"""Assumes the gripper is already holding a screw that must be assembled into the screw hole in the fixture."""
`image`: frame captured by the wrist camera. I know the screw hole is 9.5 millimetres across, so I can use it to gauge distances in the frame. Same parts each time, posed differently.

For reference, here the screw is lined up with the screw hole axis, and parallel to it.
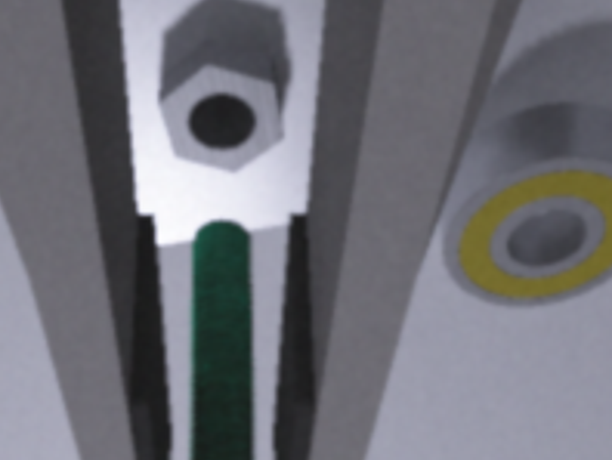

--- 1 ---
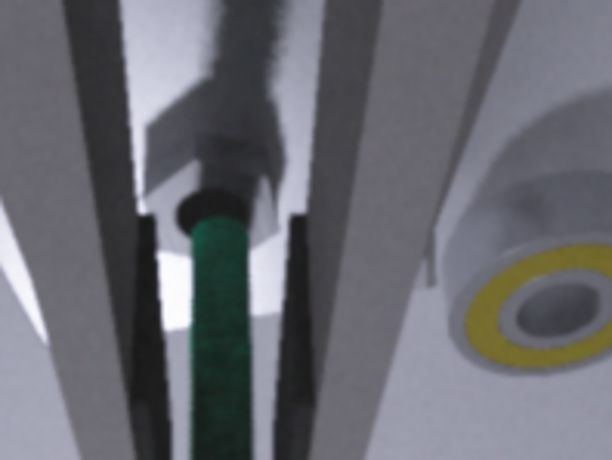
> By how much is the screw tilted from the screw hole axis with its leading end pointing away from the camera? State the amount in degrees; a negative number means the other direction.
-0.5

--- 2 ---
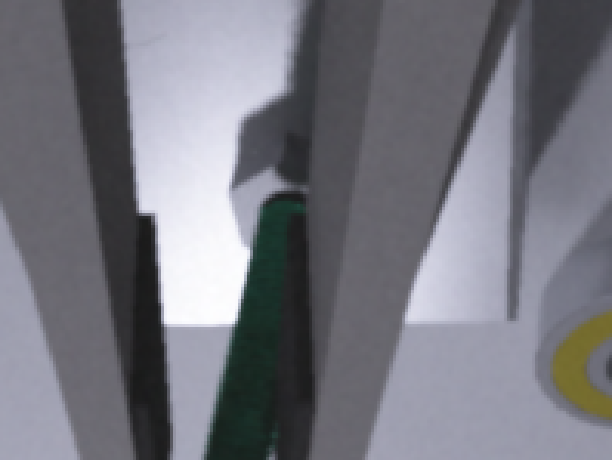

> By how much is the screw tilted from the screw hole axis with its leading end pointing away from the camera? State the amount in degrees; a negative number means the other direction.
-9.6

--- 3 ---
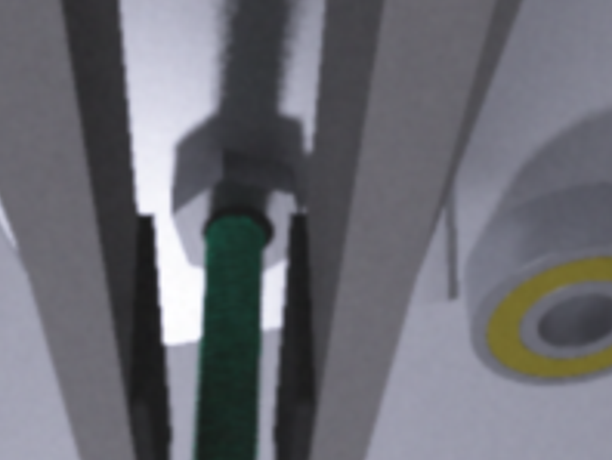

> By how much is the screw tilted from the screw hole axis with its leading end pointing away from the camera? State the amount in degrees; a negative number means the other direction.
-0.6

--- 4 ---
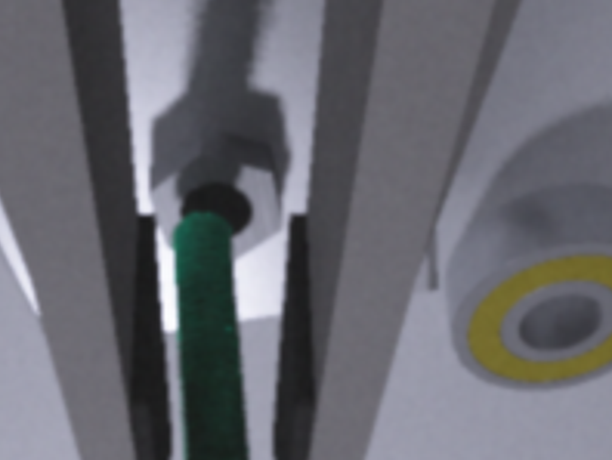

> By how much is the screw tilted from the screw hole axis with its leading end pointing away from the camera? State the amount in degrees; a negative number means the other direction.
-4.7

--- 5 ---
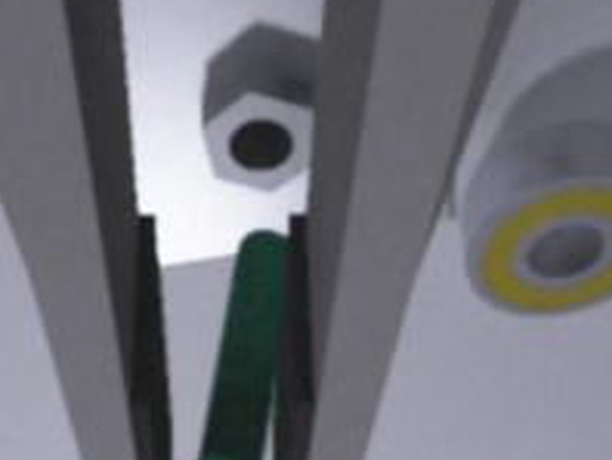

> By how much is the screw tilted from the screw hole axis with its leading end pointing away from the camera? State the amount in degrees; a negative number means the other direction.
3.8
